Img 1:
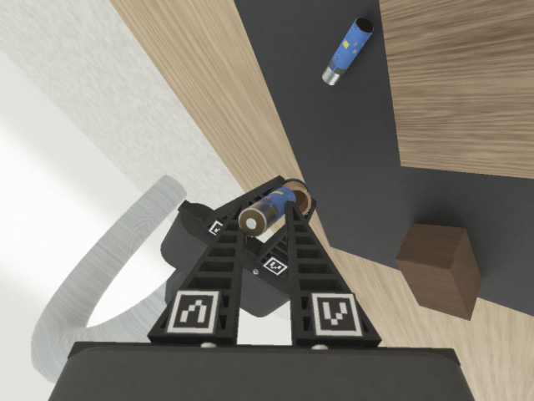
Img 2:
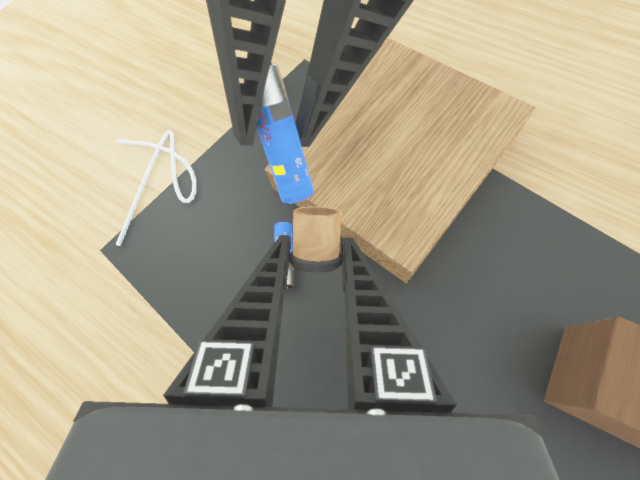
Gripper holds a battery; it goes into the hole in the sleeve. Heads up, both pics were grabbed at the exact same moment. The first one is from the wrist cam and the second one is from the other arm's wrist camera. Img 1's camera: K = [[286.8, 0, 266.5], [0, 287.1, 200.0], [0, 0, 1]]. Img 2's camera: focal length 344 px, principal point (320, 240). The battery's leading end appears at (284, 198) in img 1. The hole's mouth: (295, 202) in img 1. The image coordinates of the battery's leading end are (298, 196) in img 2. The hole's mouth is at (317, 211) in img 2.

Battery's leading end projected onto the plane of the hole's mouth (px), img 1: (284, 196)
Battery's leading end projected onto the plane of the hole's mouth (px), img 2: (297, 210)

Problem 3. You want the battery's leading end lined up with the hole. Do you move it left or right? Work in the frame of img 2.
Right

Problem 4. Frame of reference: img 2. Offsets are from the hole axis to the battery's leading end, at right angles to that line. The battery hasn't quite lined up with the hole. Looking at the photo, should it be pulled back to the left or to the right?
It should be pulled back to the right.
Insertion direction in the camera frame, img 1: [0.00, -0.25, 0.97]
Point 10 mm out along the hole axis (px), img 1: (296, 206)
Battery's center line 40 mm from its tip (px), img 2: (267, 97)
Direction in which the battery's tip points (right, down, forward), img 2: [0.25, 0.85, 0.46]

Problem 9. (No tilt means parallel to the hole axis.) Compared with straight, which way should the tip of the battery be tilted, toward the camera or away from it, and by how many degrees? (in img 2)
Toward the camera, 12°

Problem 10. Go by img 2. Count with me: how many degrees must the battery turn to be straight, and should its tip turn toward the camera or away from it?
12 degrees, toward the camera.
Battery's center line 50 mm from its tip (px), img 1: (251, 223)

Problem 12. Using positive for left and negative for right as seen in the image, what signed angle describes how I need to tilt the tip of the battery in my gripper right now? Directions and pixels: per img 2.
17°

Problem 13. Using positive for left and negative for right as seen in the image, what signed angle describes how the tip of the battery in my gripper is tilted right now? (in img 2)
-17°

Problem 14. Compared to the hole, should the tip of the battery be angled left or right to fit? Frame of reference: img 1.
Left.

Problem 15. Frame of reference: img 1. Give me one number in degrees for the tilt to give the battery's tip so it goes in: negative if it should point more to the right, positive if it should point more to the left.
+21°

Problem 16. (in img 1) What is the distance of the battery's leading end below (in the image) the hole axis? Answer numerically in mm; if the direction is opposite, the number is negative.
-4.2

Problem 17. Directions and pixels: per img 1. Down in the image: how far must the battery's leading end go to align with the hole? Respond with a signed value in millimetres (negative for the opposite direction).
+4.2

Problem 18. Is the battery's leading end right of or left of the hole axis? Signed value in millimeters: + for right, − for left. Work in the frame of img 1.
-7.3
